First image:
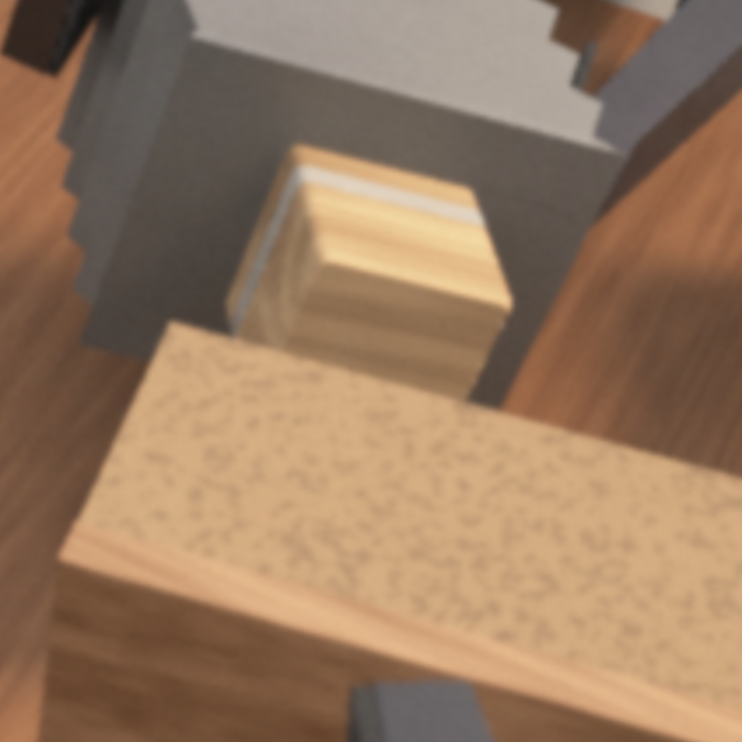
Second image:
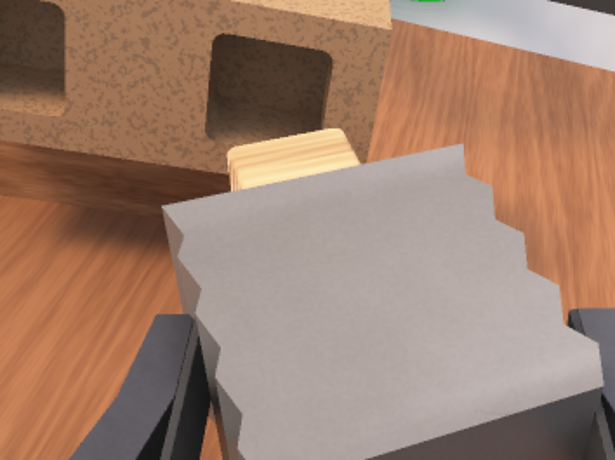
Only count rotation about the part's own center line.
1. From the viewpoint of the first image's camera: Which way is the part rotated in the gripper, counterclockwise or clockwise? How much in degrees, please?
2° counterclockwise

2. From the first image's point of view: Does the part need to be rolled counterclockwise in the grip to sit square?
No

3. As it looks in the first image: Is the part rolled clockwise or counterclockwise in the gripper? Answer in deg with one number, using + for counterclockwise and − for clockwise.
+2

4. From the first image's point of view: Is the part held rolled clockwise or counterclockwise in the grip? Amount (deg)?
2° counterclockwise
